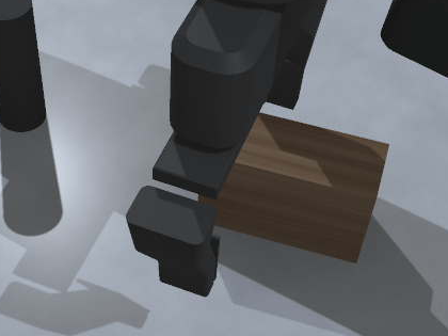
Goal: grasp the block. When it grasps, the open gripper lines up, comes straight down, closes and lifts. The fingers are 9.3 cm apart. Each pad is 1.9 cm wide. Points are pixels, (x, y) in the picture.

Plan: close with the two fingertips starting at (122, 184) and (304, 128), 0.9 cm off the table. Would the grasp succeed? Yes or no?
No
